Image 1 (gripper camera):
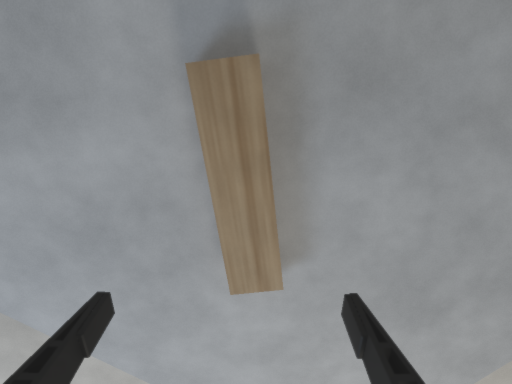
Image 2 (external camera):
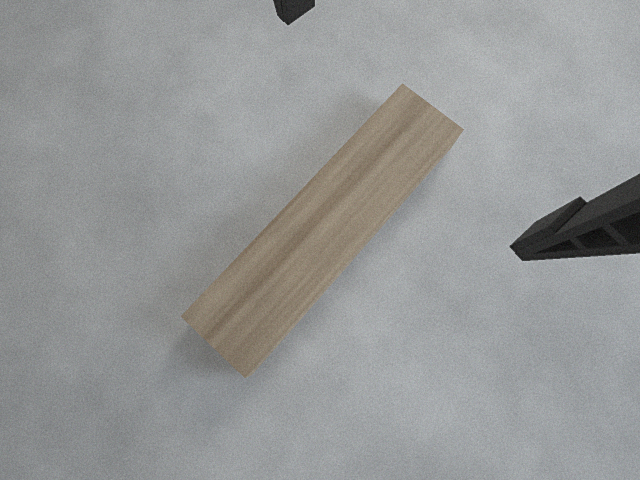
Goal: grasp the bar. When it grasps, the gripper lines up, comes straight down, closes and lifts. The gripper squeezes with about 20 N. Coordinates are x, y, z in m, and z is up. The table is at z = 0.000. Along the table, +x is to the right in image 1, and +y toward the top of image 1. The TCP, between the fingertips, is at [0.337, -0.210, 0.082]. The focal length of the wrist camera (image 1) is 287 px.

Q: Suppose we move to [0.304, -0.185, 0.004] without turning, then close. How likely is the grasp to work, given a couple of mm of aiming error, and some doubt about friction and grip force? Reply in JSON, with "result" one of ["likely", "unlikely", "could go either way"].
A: {"result": "unlikely"}

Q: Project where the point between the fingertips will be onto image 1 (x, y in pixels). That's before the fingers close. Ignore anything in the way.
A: [186, 184]

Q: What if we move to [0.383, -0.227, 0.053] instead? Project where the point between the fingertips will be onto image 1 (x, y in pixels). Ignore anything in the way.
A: [316, 288]

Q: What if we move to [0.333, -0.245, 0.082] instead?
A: [222, 359]

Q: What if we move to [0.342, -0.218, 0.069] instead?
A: [241, 296]

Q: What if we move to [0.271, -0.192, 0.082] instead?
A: [64, 269]
